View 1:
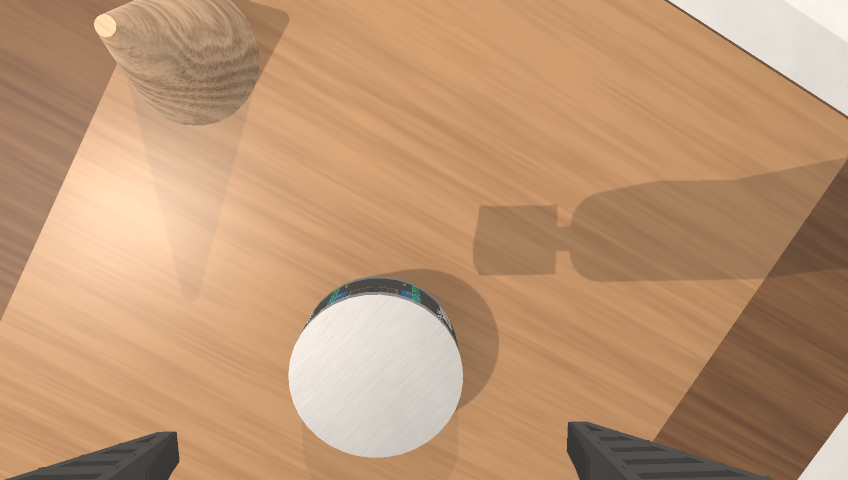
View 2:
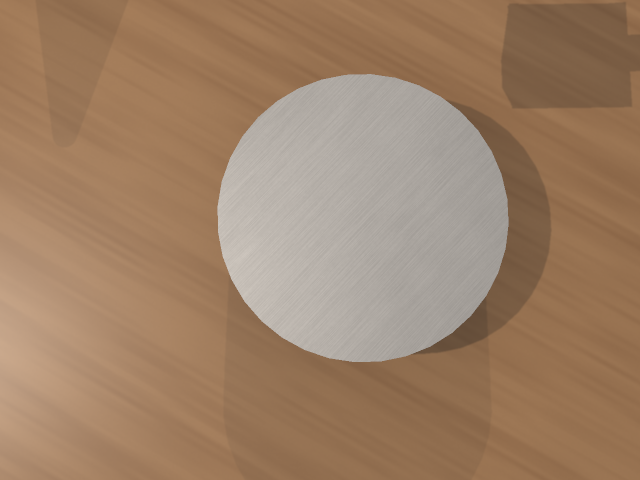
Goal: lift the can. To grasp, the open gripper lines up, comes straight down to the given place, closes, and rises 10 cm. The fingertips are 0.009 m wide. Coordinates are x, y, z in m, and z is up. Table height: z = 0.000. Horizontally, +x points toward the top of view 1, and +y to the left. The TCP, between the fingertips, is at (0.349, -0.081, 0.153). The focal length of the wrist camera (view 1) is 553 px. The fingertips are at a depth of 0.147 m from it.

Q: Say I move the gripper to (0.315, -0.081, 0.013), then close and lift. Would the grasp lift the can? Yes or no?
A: Yes

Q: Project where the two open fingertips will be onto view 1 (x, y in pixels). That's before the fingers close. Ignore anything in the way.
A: (291, 357) and (487, 353)

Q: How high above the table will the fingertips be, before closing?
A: 0.013 m

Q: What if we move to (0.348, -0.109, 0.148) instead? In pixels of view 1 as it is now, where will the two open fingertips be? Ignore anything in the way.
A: (287, 436) and (658, 427)

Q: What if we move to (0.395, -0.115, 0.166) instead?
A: (289, 290) and (735, 282)

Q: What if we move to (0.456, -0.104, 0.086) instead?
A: (297, 56) and (591, 54)

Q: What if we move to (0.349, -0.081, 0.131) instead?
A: (208, 404) and (546, 397)

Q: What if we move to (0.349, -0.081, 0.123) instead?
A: (216, 394) and (540, 386)
